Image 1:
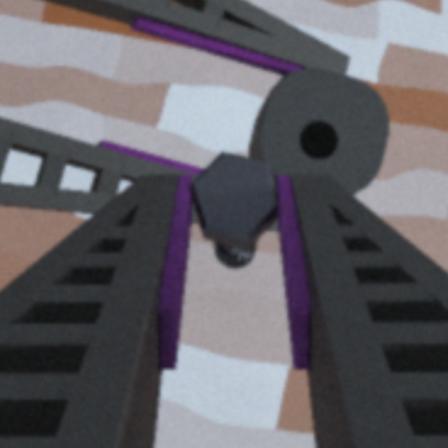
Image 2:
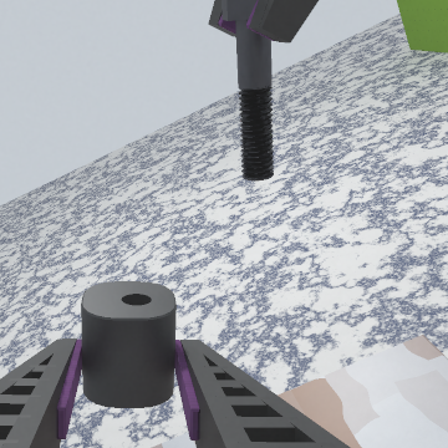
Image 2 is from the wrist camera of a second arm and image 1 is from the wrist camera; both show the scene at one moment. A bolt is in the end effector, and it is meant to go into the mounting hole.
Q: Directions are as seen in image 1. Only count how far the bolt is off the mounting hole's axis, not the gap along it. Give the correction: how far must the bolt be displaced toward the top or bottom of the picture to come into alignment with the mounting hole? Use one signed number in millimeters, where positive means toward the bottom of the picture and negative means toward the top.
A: -19 mm
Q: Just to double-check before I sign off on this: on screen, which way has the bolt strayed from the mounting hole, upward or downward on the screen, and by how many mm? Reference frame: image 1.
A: Downward, 19 mm
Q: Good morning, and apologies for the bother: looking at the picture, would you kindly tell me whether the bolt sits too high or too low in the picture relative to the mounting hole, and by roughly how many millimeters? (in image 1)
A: Too low, by 19 mm
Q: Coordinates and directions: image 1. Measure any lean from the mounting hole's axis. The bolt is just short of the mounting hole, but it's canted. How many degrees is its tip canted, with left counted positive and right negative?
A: -4°
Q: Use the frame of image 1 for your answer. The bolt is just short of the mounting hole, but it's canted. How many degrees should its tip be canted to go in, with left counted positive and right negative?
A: +4°
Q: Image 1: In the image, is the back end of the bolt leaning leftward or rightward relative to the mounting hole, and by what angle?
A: Leftward, 4°
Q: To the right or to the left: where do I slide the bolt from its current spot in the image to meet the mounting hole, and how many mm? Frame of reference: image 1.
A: To the right, 16 mm
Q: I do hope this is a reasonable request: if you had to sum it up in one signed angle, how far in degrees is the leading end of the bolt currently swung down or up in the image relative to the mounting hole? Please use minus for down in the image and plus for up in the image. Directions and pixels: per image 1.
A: -8°
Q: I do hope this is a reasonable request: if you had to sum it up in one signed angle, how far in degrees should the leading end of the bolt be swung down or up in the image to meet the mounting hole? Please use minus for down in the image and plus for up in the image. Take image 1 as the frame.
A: +8°
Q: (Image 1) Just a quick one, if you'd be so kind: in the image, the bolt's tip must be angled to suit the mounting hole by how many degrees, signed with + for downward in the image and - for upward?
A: -8°
